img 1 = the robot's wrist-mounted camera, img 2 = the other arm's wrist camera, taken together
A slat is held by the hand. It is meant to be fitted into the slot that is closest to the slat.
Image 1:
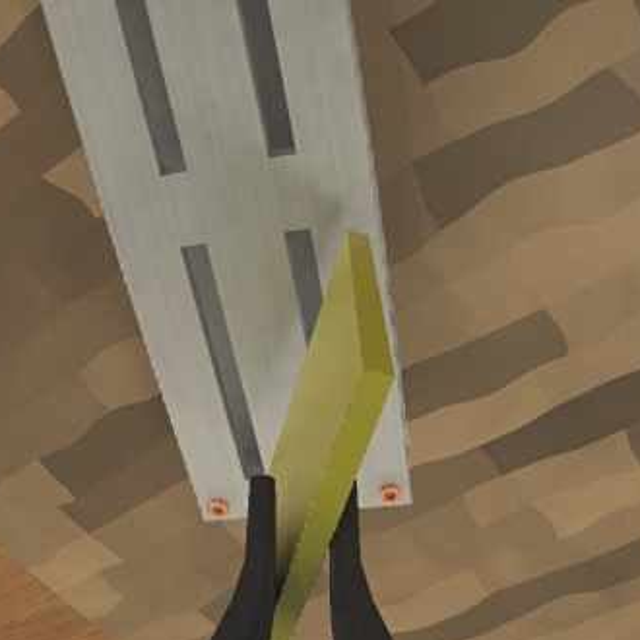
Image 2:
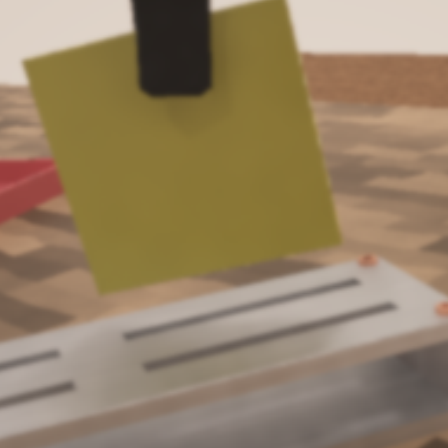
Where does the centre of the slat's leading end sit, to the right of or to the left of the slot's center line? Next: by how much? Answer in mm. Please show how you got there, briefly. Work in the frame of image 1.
Leading end at (310, 373), slot at (321, 362)
Gap along the axis ≈ 13.0 mm
Pushed straight in, it lands at (313, 341)
Its miss has a component of 9.8 px to the left
Scale that way ≈ 4.34 px/mm
Offset = 9.8 / 4.34 = 2.3 mm
Answer: Left, 2.3 mm
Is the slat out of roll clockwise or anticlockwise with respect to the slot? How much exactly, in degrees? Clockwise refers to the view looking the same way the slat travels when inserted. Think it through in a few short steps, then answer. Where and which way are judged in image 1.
Across its leading end, its midline runs from (300, 370) to (320, 375)
Matched to the slot, that would run from (300, 374) to (320, 371)
So it's rolled about 25° clockwise
Answer: Clockwise, 25°
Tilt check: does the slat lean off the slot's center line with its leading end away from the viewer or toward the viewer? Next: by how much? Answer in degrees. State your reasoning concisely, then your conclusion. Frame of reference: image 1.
If it were straight, the slat would be seen about 34° from end-on
It's seen about 27° from end-on
Its rear end leans 34 - 27 = 7° toward the viewer, so its leading end points away from the viewer
Answer: Away, 7°
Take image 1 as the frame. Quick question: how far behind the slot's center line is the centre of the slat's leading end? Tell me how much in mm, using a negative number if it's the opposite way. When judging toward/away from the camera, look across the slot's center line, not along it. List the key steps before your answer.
Image 1: leading end at (310, 373), slot at (321, 362)
Image 2: leading end at (219, 268), slot at (245, 308)
Let g be the gap along the axis, d the offset away from image 1's camera, and s the offset to the right in image 1
s ≈ -2.3 mm
In image 1 it looks 2.5 mm out along the axis: 0.55 g + 0.84 d + 0.01 s = 2.5
In image 2 it looks 11.3 mm out along the axis: 0.94 g + 0.02 d + 0.35 s = 11.3
Solving: g = 13.0 mm, d = -5.5 mm
Answer: -5.5
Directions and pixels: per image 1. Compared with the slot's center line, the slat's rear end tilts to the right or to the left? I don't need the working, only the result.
Right
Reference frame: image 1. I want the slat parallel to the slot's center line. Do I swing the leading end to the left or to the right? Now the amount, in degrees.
Right, 2°
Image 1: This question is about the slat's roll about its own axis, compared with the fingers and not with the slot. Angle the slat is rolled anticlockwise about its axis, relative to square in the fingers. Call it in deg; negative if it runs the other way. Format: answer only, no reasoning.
-16
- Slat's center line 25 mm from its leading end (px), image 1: (309, 432)
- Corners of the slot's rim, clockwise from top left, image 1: (283, 231), (310, 228), (352, 470), (330, 472)
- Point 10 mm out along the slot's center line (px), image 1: (319, 386)
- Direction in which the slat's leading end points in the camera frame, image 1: [0.02, -0.60, 0.80]
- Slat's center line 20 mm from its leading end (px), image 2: (199, 196)
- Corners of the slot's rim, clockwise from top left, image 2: (121, 333), (354, 278), (363, 283), (126, 340)
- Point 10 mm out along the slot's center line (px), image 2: (240, 273)
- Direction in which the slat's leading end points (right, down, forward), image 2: [0.24, 0.90, 0.38]
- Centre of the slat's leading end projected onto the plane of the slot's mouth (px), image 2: (226, 314)
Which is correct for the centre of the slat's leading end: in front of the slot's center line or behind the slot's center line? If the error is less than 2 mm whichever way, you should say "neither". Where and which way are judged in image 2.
In front
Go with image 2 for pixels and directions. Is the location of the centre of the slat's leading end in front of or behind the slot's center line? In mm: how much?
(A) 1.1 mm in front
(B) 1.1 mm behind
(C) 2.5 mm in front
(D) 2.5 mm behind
C
